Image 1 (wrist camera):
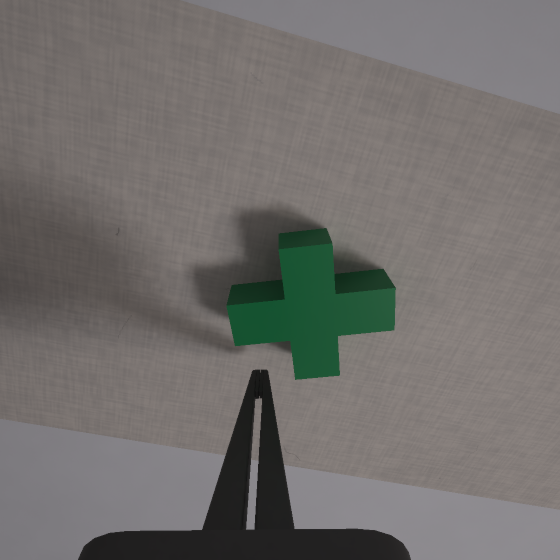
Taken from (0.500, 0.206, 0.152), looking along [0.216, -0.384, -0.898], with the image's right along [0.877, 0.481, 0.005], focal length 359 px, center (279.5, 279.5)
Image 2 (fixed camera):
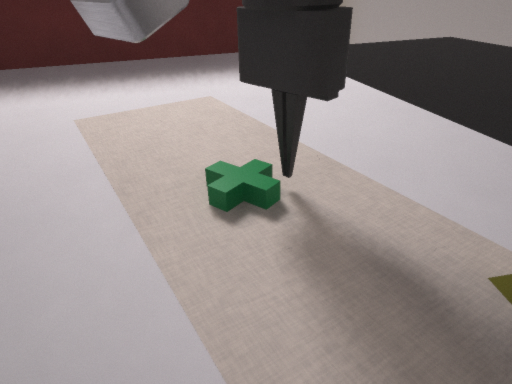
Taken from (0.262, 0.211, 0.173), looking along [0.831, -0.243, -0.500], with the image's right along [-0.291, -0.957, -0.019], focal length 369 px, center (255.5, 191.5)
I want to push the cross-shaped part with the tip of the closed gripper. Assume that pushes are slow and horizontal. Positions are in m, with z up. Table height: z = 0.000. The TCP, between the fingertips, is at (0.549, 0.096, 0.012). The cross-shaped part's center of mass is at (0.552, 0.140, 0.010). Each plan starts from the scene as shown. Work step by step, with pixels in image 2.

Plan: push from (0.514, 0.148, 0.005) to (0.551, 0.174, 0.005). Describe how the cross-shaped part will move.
Center of mass: (241, 183)
Path: (244, 210) to (205, 194)
Looking along the push, its line passes 0.029 m left of the center of mass.
Pushing on the left turns it clockwise.
Answer: It slides, and turns clockwise by about 40° (seen from above).

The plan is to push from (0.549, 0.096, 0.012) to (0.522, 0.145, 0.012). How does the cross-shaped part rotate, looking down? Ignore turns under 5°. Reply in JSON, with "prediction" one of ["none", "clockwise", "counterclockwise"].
Center of mass: (241, 183)
Path: (287, 176) to (245, 198)
Looking along the push, its line passes 0.024 m left of the center of mass.
Pushing on the left turns it clockwise.
Answer: {"prediction": "clockwise"}
